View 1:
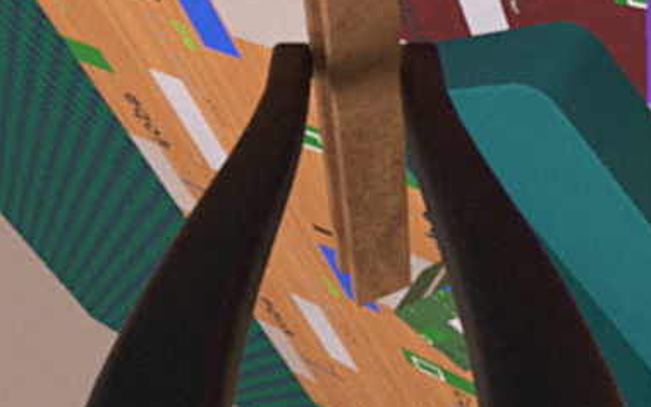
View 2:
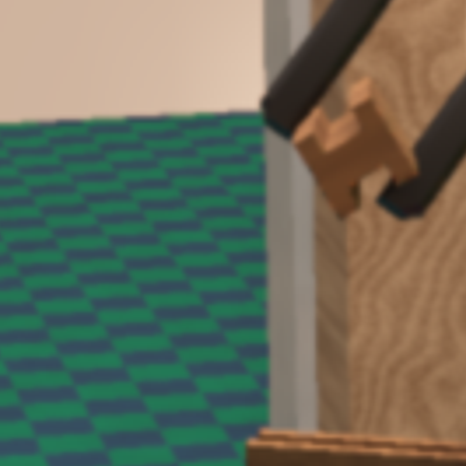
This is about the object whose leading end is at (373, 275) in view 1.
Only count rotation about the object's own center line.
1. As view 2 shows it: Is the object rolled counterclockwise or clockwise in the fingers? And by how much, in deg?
23 degrees clockwise

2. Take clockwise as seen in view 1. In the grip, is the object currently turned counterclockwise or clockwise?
Counterclockwise

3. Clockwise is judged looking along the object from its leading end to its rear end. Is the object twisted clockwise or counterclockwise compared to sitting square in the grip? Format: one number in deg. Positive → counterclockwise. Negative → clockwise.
-23
